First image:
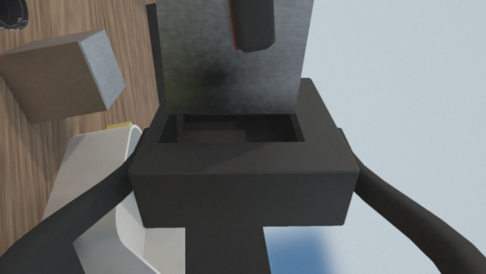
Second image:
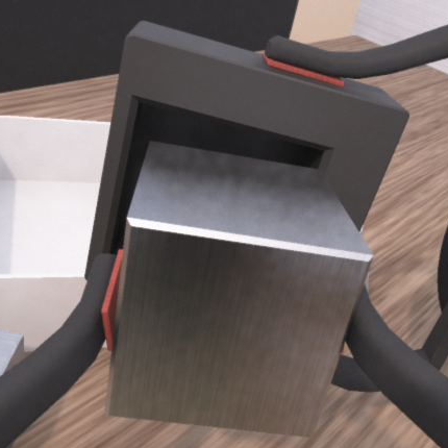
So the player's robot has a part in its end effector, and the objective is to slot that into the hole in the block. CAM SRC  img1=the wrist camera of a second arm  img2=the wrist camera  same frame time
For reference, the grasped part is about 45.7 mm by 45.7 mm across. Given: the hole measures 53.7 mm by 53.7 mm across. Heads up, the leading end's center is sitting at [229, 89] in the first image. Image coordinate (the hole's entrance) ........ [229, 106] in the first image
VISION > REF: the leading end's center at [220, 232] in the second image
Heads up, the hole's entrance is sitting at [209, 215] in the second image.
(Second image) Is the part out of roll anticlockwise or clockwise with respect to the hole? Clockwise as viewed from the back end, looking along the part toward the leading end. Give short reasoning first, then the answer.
Across its leading end, its midline runs from [143, 220] to [295, 243]
Matched to the hole, that would run from [144, 214] to [293, 248]
So it's rolled about 5° anticlockwise
Answer: Anticlockwise
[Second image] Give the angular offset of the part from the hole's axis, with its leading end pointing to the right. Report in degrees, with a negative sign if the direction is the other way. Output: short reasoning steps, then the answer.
Leading end at [220, 232]
50 mm back along its center line: [229, 331]
If it were straight, that would be at [224, 340]
The difference has a component of 4.8 px to the right
At about 4.88 px/mm, that's 4.8 / 4.88 = 1.0 mm
Its back end leans asin(1.0 / 50) = 1° that way, so its leading end points to the left
Answer: -1
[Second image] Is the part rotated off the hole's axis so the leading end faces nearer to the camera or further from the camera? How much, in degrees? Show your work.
If it were straight, the part would be seen about 27° from end-on
It's seen about 24° from end-on
Its back end leans 27 - 24 = 3° nearer to the camera, so its leading end points further from the camera
Answer: Further, 3 degrees
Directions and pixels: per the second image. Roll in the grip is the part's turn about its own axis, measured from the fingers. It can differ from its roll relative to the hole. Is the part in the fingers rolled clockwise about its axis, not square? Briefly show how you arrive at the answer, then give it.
Across its leading end, its midline runs from [143, 220] to [295, 243]
Square in the fingers, that would run from [143, 233] to [297, 231]
So it's rolled about 10° clockwise
Answer: Yes
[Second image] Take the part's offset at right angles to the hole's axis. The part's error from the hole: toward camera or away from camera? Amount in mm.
Away from camera, 0.8 mm.
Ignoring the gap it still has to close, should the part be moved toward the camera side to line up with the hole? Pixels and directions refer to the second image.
Yes
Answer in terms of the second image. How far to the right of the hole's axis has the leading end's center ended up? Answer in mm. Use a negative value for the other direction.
3.1
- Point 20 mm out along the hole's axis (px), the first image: [228, 63]
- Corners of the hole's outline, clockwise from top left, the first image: [180, 82], [281, 82], [299, 138], [156, 140]
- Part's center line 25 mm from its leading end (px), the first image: [230, 28]
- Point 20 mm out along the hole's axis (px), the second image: [209, 246]
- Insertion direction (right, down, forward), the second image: [-0.03, -0.49, 0.87]
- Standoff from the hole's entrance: 9.8 mm
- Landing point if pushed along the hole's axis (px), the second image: [220, 217]
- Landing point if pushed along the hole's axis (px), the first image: [229, 109]
